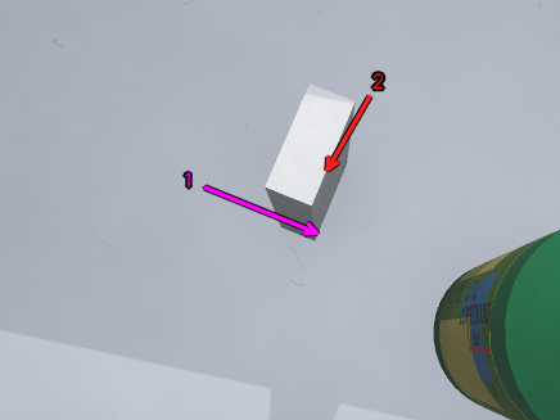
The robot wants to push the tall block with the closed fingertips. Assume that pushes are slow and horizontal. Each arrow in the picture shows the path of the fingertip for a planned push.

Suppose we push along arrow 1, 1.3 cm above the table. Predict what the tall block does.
It slides, and turns counterclockwise by about 45° (seen from above).
